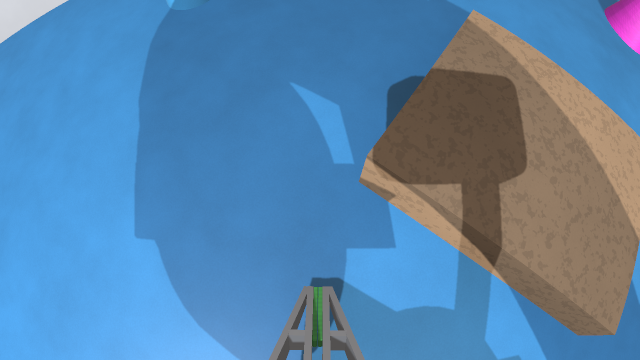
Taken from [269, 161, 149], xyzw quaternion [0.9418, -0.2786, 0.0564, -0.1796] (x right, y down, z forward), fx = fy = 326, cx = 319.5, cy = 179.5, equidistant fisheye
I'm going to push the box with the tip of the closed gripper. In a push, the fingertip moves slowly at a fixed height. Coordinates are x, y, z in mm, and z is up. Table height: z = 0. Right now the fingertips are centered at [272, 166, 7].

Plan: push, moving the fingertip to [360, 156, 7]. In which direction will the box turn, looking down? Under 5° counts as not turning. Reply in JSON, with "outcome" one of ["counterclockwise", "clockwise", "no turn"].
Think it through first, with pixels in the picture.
The push goes from [318, 290] to [478, 201].
In the picture, it goes mostly right.
The center of mass is at [540, 159]. Projected to the push's height, it's at [533, 165].
The push's line passes through the center of mass.
Pushing right, through the center of mass, slides it with almost no turn.
Answer: {"outcome": "no turn"}

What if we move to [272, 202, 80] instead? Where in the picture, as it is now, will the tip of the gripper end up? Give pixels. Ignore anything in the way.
[238, 149]
